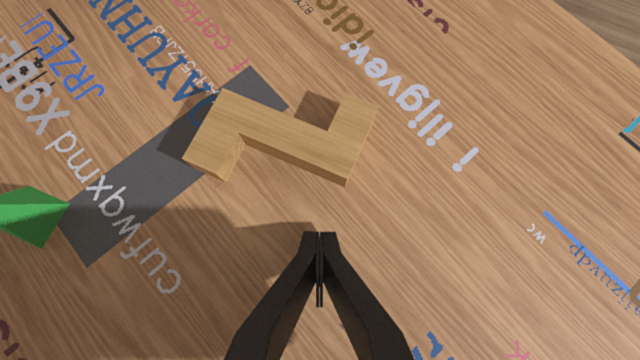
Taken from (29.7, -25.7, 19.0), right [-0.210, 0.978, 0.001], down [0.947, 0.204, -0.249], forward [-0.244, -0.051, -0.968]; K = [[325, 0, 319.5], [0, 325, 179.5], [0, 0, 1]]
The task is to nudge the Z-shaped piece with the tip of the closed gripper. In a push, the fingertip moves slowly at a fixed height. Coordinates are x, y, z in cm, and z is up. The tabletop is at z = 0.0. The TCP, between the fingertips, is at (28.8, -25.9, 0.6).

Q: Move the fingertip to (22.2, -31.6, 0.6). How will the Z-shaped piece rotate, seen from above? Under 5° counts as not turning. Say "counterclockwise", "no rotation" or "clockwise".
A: clockwise
